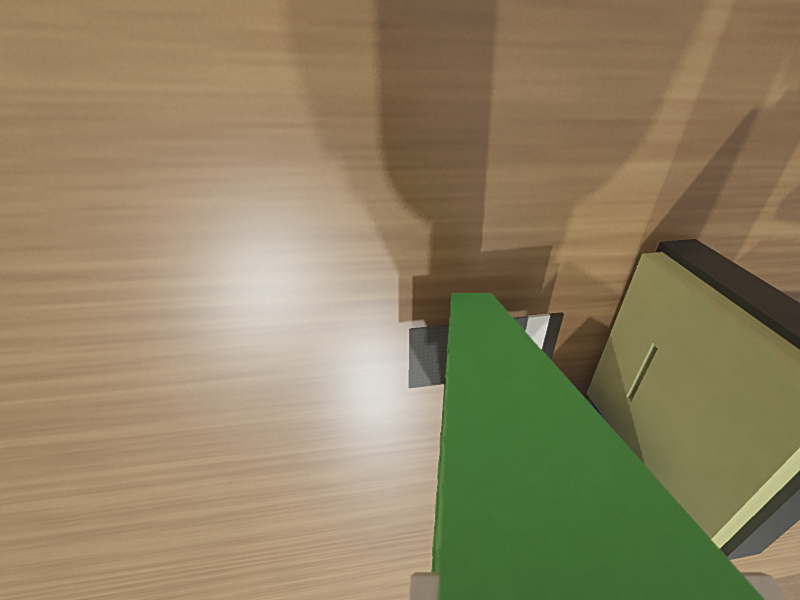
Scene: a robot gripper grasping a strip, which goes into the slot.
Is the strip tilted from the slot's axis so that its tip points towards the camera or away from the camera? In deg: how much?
0 deg
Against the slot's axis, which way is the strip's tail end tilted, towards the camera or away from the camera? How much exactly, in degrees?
0 deg
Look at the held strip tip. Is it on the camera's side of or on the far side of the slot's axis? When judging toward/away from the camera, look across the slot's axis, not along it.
camera's side
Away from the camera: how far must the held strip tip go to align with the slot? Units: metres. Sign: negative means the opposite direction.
+0.0033
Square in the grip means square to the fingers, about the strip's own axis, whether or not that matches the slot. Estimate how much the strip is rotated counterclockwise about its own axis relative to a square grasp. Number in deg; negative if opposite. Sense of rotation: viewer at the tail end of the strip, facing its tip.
+2
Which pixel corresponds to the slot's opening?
[641, 374]
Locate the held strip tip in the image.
[555, 343]
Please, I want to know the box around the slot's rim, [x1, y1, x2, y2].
[627, 344, 656, 401]
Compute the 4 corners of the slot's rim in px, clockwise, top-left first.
[652, 344], [656, 348], [630, 401], [627, 397]
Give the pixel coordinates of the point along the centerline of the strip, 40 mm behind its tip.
[414, 359]
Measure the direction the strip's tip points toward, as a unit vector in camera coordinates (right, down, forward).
[0.99, -0.09, 0.14]
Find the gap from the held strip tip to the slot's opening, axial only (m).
0.0263 m
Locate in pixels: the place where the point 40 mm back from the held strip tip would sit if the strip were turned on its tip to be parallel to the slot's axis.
[414, 359]
